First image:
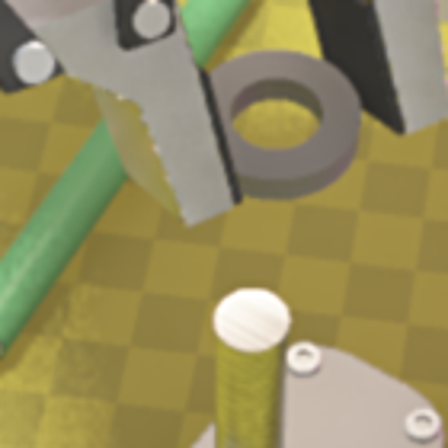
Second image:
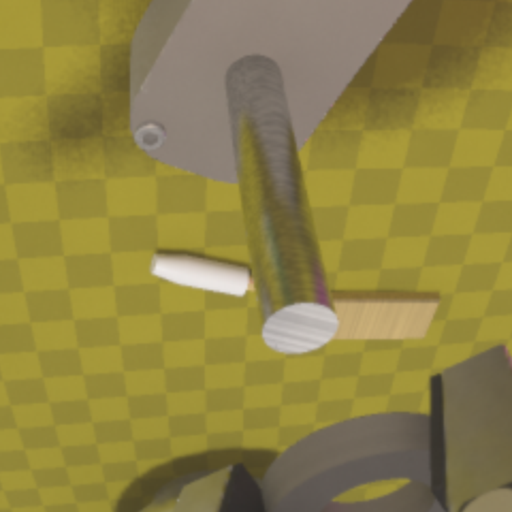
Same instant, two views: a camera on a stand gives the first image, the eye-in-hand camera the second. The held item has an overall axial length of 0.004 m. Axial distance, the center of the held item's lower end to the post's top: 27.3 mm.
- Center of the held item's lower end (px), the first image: (275, 135)
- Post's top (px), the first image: (252, 320)
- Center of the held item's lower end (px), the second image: (366, 472)
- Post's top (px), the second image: (300, 328)
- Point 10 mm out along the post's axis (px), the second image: (314, 392)
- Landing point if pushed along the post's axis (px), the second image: (317, 276)
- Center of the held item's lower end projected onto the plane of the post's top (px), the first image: (272, 264)
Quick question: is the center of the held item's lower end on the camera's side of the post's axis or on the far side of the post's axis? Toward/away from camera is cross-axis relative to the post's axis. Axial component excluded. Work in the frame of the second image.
Camera's side
